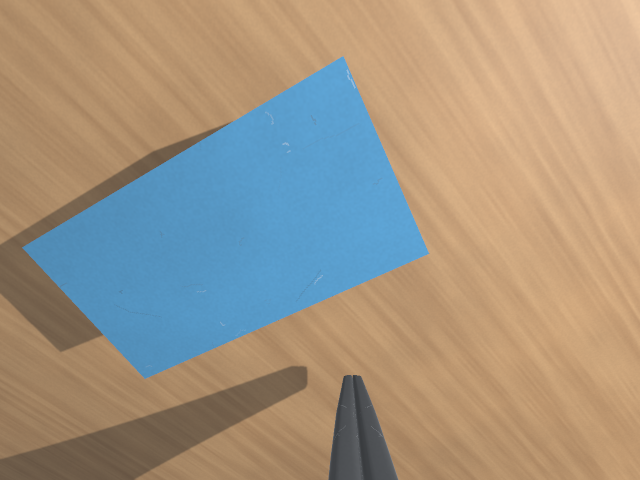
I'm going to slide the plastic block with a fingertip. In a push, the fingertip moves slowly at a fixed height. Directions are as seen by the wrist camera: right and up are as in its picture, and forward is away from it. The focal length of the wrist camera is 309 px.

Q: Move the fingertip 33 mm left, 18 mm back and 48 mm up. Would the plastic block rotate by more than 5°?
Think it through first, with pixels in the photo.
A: The push goes from (351, 385) to (248, 253).
In the photo, it goes mostly up.
The center of mass is at (246, 221). Projected to the push's height, it's at (251, 215).
The push's line passes left of the center of mass.
Pushing up, left of the center of mass, turns it clockwise.
Answer: Yes.
